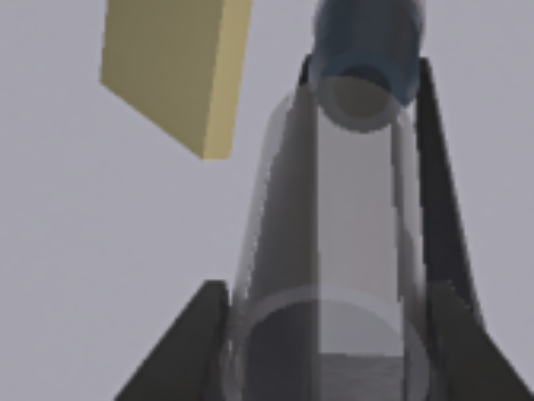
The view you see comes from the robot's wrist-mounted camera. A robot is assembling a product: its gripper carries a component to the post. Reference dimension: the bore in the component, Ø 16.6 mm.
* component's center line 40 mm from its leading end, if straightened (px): x=315, y=315
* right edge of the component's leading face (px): x=416, y=156

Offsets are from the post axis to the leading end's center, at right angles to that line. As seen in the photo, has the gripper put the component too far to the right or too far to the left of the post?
It has put it too far to the left.
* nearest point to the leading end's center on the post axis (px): x=355, y=142
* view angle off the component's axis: 25 deg
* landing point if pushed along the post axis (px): x=347, y=96

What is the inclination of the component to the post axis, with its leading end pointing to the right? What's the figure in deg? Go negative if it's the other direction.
-2

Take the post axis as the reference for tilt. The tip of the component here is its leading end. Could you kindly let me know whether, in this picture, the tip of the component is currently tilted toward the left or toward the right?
The tip is tilted toward the left.

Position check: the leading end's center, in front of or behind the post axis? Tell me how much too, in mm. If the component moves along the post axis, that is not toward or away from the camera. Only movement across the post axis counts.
behind, 0.9 mm
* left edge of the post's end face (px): x=317, y=86
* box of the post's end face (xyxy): [317, 49, 406, 132]
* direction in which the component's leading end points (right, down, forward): [0.04, -0.49, 0.87]
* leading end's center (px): x=340, y=147
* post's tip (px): x=361, y=91
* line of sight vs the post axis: 22 deg
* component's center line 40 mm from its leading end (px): x=327, y=317
